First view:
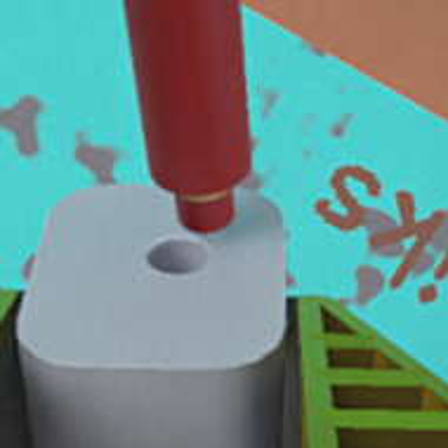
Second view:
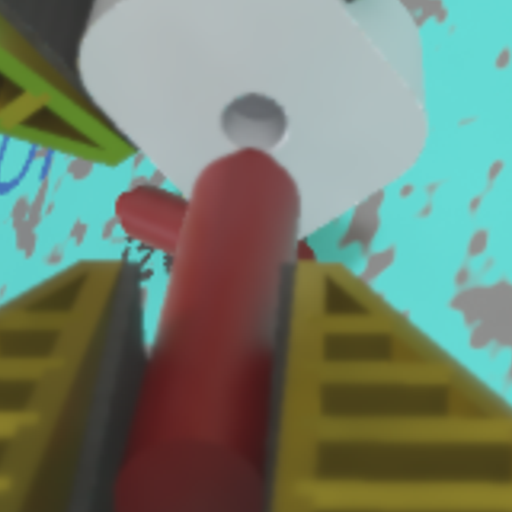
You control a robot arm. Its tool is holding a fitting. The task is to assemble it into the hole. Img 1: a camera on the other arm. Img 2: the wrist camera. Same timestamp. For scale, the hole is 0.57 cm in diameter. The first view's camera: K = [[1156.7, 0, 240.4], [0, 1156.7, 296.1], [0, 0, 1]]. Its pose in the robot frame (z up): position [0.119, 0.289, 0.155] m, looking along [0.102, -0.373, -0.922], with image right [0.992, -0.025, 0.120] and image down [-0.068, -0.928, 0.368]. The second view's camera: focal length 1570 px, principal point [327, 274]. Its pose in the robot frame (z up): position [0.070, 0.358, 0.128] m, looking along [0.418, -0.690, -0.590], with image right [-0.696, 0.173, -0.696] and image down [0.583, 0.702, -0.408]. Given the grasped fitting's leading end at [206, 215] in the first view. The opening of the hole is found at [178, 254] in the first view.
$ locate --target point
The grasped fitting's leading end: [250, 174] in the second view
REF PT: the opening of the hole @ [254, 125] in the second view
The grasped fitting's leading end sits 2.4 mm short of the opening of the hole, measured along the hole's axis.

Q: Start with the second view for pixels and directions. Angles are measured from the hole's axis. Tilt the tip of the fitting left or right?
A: Left

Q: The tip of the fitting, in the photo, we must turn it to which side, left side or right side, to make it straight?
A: left

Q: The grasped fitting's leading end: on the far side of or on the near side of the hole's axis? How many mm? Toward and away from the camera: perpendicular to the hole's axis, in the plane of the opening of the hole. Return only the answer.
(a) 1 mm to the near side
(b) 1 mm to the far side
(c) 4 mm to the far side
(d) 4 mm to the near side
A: c

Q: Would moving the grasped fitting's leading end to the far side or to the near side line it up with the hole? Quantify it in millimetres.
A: near side, 4 mm

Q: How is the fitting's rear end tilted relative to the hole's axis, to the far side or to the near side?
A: near side

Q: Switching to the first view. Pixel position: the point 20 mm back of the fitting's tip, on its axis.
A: [184, 19]

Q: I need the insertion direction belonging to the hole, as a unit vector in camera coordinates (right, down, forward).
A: [-0.01, 0.80, 0.60]

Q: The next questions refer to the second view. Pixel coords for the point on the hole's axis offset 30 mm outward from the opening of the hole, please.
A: [231, 333]

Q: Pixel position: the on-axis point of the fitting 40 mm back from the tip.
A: [205, 423]

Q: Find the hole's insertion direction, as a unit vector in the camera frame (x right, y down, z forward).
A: [0.02, -0.57, 0.82]

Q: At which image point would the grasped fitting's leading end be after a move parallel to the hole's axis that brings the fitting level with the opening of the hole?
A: [252, 160]

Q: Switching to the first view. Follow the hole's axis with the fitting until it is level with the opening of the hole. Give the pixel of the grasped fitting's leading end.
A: [206, 237]

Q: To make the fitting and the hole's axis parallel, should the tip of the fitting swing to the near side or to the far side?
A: near side

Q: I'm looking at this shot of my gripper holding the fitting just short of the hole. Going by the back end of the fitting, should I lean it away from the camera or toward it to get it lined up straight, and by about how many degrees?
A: Away from the camera, 6°
